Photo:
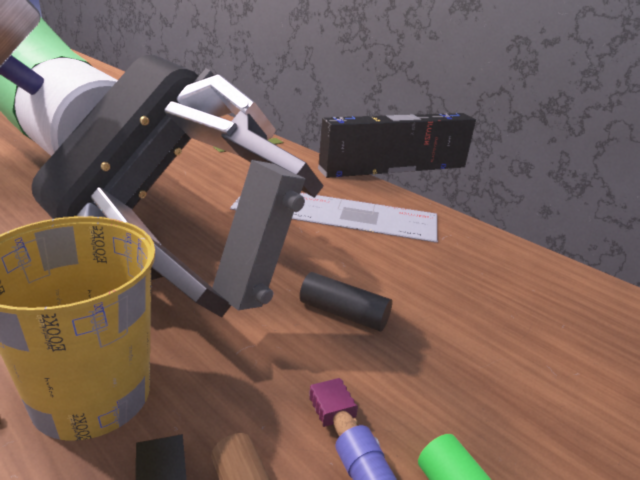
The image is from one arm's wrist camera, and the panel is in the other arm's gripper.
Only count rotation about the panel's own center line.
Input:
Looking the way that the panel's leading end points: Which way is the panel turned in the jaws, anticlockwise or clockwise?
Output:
clockwise
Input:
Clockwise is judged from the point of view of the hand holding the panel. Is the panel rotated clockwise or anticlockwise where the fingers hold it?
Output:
clockwise
